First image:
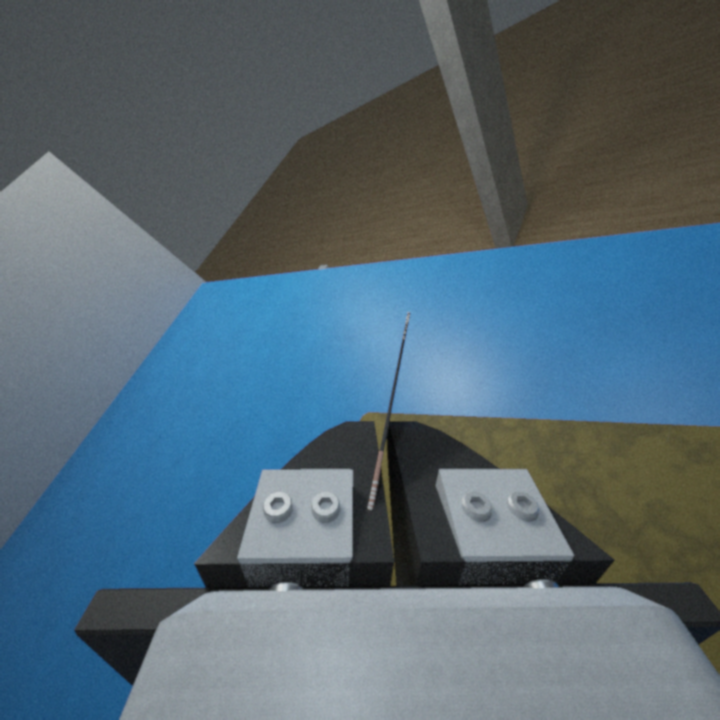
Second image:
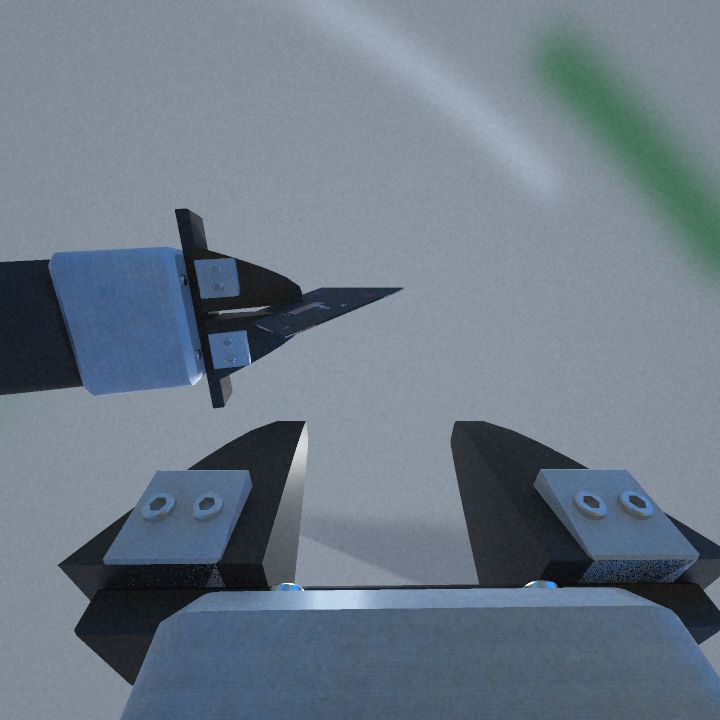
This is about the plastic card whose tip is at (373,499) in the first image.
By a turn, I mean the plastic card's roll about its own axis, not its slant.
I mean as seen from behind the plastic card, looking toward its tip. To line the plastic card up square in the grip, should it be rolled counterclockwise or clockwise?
counterclockwise
